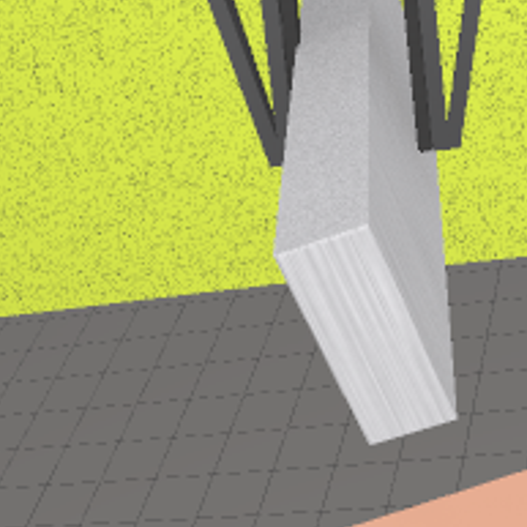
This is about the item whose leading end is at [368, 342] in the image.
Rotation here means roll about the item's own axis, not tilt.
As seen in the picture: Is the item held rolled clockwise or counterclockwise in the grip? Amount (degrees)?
Counterclockwise, 15°
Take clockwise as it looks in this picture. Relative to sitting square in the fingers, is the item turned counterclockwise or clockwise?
Counterclockwise
